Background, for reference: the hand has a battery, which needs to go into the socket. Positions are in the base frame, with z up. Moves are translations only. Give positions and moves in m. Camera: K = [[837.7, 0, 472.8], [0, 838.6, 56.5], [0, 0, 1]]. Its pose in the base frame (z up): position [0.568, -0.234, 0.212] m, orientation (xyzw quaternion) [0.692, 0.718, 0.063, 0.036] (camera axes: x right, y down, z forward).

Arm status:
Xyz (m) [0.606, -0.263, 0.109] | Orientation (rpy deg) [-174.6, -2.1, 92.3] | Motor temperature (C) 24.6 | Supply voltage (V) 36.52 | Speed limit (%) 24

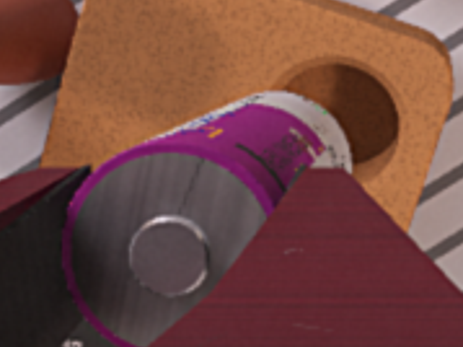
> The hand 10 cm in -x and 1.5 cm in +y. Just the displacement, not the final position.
[-0.100, 0.015, 0.000]
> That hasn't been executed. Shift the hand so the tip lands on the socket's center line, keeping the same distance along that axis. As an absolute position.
[0.608, -0.258, 0.109]
